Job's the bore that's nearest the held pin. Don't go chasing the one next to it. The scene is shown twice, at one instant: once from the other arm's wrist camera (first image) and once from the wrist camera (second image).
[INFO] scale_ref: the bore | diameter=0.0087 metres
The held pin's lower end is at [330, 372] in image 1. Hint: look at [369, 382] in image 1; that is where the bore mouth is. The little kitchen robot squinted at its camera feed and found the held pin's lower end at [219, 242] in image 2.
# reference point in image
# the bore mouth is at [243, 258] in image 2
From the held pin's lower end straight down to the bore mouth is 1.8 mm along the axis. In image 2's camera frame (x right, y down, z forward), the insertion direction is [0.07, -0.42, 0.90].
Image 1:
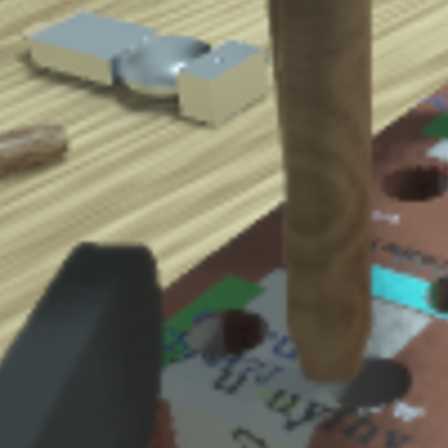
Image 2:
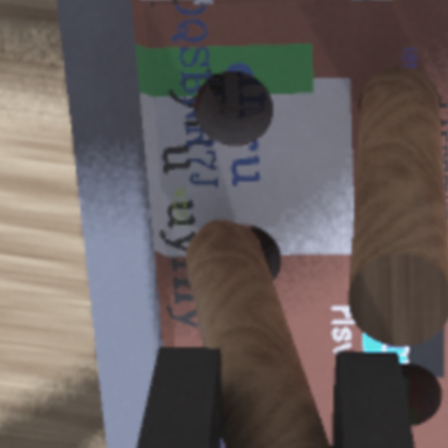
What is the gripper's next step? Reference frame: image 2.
Swing the held pin's back end 10° left and 7° farther from the camera, pivoting on its tip. Shift the held pin 3.0 mm right and 2.2 mm farther from the camera. Then push it straight in.
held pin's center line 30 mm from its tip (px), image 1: [326, 80]
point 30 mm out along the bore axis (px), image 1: [349, 117]
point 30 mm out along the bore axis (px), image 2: [216, 390]
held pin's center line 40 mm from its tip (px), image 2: [261, 393]
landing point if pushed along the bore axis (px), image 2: [221, 236]
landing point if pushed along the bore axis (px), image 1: [332, 386]
